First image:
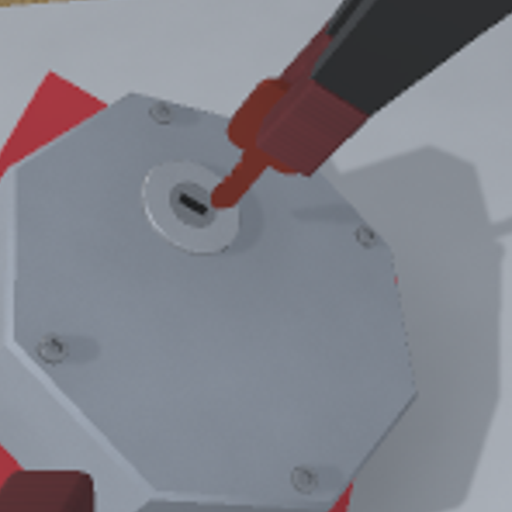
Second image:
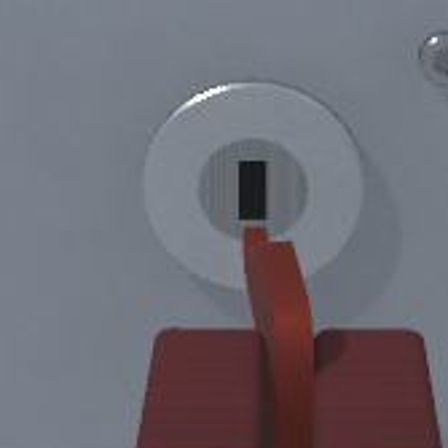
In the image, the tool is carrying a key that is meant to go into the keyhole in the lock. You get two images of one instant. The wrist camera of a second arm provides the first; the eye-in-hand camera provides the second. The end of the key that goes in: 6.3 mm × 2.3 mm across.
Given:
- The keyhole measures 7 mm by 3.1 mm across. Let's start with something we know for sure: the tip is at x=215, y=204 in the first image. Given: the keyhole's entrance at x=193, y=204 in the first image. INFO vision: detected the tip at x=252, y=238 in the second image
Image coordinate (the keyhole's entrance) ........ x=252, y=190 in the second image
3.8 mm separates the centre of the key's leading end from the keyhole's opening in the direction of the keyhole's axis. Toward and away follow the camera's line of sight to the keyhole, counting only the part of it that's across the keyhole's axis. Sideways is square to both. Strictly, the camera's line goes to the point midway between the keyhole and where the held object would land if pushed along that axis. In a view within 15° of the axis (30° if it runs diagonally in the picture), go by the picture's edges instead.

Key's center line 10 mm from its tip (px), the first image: x=237, y=179
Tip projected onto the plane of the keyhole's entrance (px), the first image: x=208, y=213
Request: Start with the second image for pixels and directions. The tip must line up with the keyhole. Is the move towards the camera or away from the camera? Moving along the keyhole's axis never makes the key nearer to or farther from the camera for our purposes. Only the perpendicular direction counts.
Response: Towards
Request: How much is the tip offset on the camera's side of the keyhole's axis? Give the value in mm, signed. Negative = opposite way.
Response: -4.0
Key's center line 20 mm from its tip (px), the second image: x=272, y=323
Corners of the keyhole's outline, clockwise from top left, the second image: x=238, y=160, x=266, y=160, x=266, y=220, x=239, y=219
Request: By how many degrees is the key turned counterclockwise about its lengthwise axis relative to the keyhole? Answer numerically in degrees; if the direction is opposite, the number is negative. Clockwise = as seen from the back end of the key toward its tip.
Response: 0
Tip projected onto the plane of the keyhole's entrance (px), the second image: x=253, y=224
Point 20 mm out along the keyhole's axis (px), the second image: x=247, y=269
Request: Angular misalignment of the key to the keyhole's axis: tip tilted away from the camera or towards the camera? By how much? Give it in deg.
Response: 1 degree away
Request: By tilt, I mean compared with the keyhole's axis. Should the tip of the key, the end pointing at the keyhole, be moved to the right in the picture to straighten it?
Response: Yes
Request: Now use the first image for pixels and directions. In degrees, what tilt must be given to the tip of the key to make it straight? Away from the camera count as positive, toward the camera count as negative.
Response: +7°
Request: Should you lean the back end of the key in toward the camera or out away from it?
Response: toward
